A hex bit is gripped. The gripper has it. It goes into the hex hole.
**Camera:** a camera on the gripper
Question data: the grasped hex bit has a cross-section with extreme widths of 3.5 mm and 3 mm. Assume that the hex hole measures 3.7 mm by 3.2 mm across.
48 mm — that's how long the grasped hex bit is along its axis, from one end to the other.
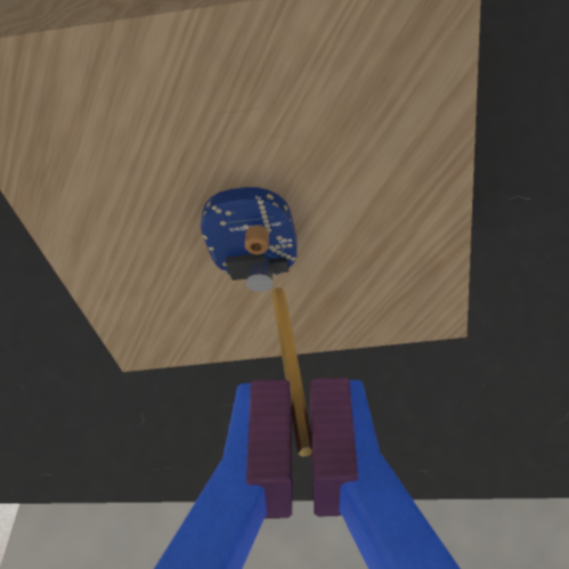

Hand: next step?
Swing the hex bit's back end 8° left and 8° farther from the camera, pivoting on its tip. Twist it 9° counterclockwise, as seen from its back end. Shift the hex bit 0.63 cm left and 0.46 cm closer to the camera. Then push it straight in.

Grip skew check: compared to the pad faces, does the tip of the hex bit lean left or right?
Left

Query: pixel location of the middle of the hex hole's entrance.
(256, 247)

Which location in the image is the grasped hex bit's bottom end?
(278, 291)

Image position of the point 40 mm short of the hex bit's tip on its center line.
(300, 419)

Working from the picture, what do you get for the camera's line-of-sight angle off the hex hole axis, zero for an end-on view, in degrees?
47°

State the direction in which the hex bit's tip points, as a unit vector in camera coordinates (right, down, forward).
[-0.17, -0.61, 0.78]

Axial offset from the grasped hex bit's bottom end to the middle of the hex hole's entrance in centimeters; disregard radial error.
1.13 cm

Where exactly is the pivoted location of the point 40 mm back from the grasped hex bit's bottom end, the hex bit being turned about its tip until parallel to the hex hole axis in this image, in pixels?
(274, 434)

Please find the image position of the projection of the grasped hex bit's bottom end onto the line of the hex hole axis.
(254, 279)

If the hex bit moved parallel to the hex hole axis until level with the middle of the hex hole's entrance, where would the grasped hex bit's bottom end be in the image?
(279, 259)

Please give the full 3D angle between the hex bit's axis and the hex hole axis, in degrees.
11°
